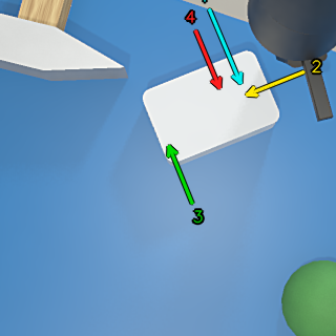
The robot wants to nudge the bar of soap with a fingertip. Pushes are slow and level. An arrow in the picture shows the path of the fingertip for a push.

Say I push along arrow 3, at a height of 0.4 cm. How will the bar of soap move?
It slides, and turns clockwise by about 25° (seen from above).
